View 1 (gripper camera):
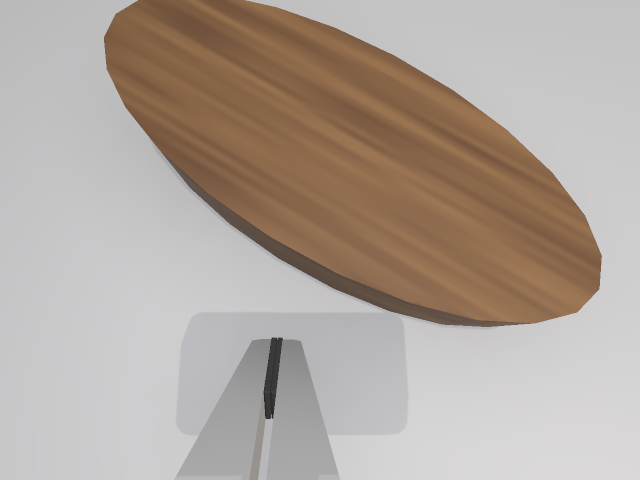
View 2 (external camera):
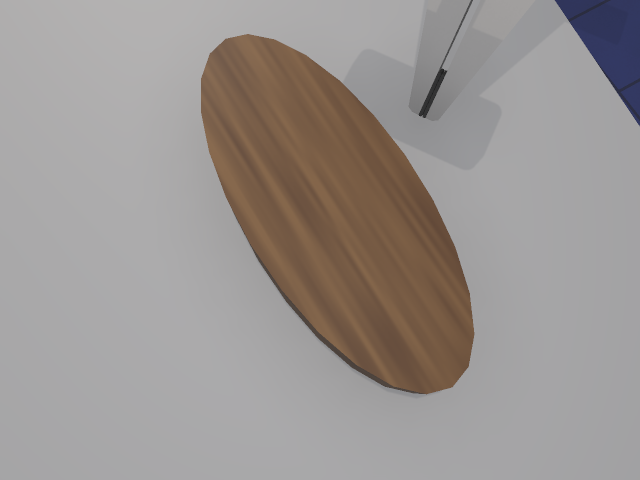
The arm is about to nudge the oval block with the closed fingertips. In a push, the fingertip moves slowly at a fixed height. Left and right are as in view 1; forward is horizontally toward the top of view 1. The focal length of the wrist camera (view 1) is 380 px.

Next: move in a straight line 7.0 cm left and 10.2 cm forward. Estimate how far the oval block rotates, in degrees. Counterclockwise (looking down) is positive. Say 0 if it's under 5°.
0

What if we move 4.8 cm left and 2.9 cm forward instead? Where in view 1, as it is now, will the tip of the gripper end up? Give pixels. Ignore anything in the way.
(128, 253)
